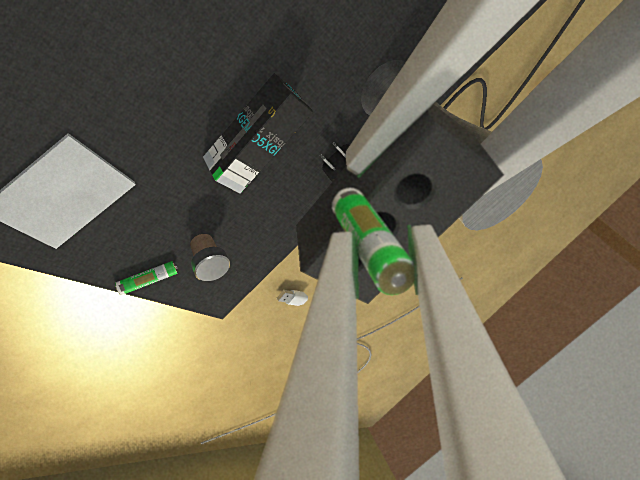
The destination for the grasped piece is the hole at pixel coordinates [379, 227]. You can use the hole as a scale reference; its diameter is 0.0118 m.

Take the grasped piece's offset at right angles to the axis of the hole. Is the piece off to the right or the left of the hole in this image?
The left
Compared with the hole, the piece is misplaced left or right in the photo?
Left
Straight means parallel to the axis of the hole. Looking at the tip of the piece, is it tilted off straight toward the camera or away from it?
Away
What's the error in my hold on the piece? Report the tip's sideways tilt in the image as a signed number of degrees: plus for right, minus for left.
-10°
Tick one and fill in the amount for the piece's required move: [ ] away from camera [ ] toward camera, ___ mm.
Away from camera, 14.1 mm
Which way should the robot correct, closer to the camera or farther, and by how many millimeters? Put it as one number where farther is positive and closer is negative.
+14.1 mm
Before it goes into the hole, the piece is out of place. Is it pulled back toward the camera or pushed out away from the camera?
Pulled back
